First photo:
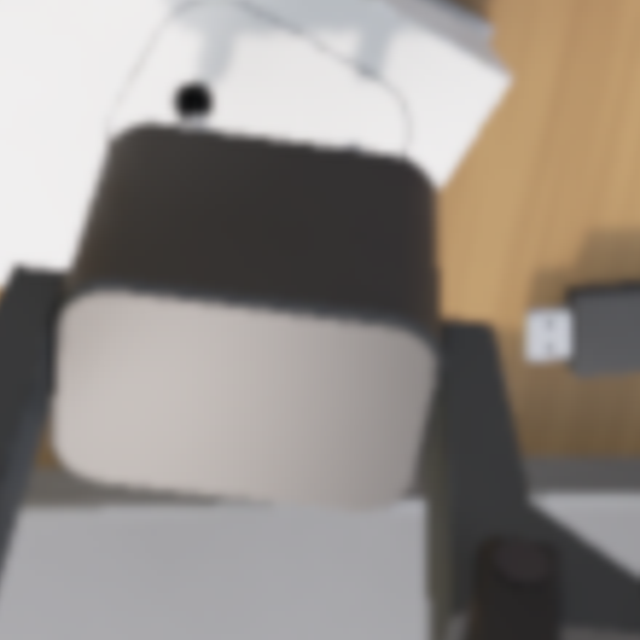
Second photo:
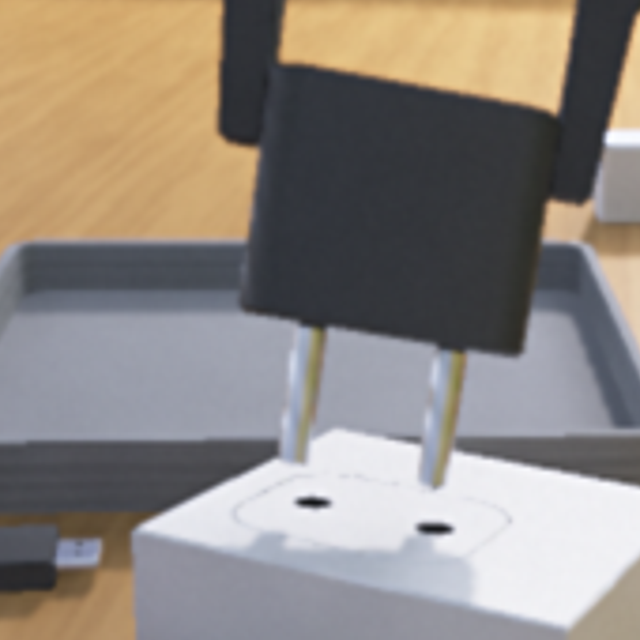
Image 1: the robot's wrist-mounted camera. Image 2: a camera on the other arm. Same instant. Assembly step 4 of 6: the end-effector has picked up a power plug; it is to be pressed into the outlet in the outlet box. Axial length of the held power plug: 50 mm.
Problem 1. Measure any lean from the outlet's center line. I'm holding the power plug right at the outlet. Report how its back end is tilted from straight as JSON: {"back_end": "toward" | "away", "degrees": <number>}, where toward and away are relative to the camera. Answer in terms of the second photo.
{"back_end": "away", "degrees": 13}
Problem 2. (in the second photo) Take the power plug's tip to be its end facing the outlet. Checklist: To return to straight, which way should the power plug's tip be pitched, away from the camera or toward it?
The tip should be pitched 13° away from the camera.
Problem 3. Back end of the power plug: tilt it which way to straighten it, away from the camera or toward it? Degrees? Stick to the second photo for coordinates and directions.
Toward the camera, 13°
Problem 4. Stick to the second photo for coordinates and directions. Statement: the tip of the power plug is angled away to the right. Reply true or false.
false
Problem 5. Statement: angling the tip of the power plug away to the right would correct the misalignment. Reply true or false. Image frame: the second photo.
true
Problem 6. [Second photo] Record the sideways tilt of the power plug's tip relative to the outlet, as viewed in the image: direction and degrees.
Left, 6°
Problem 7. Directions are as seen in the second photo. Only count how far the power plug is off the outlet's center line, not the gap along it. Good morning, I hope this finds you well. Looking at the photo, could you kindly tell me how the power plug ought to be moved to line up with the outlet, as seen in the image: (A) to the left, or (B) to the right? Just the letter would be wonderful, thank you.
B
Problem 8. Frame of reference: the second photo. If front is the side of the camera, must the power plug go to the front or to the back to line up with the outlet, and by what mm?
To the back, 2 mm.
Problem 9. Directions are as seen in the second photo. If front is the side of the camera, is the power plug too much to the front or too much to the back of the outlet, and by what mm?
Too much to the front, 2 mm.
